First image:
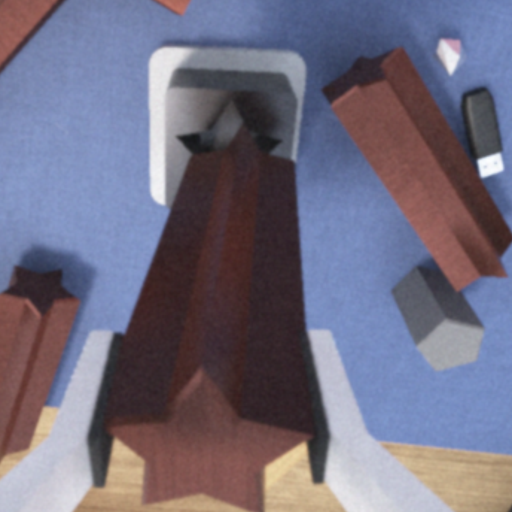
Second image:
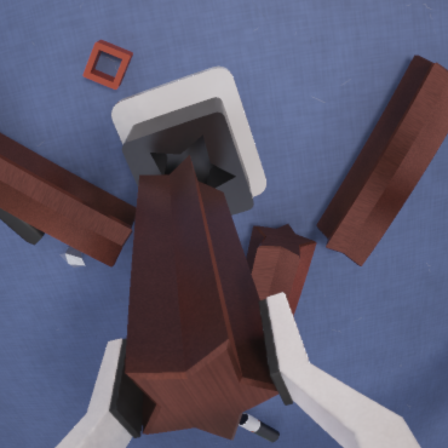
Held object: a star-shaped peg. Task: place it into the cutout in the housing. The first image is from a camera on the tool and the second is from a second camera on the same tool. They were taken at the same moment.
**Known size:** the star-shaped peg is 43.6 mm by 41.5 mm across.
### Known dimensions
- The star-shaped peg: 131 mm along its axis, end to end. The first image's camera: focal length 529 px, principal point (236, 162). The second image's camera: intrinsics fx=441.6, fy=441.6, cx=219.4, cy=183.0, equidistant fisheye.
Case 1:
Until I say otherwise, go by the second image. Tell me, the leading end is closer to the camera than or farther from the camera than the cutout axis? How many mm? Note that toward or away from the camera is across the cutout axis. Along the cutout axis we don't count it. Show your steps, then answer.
The second image: leading end at (178, 195), cutout at (189, 177)
The first image: leading end at (242, 171), cutout at (228, 154)
Let g be the gap along the axis, d the offset away from the second image's camera, and s the offset to the right in the second image
s ≈ -4.8 mm
In the second image it looks 9.5 mm out along the axis: 0.41 g + 0.91 d + 0.02 s = 9.5
In the first image it looks 7.7 mm out along the axis: 0.41 g - 0.79 d - 0.47 s = 7.7
Solving: g = 18.0 mm, d = 2.4 mm
=> Farther, 2.4 mm
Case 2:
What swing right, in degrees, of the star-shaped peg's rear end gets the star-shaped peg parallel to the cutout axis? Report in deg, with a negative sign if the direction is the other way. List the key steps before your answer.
Leading end at (178, 195)
50 mm back along its center line: (184, 245)
If it were straight, that would be at (172, 249)
The difference has a component of 11.4 px right
At about 2.44 px/mm, that's 11.4 / 2.44 = 4.7 mm
Its rear end leans asin(4.7 / 50) = 5° that way, so its leading end points left
=> -5
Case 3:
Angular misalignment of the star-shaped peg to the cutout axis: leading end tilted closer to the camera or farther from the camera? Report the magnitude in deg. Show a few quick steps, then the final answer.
If it were straight, the star-shaped peg would be seen about 27° from end-on
It's seen about 25° from end-on
Its rear end leans 27 - 25 = 2° closer to the camera, so its leading end points farther from the camera
=> Farther, 2 degrees
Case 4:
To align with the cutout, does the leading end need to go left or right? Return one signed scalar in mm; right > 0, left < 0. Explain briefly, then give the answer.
Leading end at (178, 195), cutout at (189, 177)
Gap along the axis ≈ 18.0 mm
Pushed straight in, it lands at (180, 180)
Its miss has a component of 8.7 px left
Scale that way ≈ 1.83 px/mm
Offset = 8.7 / 1.83 = 4.8 mm
=> 4.8
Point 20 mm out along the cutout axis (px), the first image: (229, 173)
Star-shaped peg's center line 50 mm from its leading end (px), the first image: (232, 235)
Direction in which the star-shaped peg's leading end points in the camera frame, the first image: [0.07, -0.42, 0.91]
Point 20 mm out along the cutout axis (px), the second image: (188, 193)
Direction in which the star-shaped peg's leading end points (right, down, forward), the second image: [-0.13, -0.39, 0.91]
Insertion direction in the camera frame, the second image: [-0.03, -0.42, 0.91]
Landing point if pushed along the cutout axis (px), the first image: (240, 154)
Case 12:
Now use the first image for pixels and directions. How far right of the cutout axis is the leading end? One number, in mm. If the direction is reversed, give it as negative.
5.3
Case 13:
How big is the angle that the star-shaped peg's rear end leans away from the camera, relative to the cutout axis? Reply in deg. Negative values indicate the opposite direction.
-1
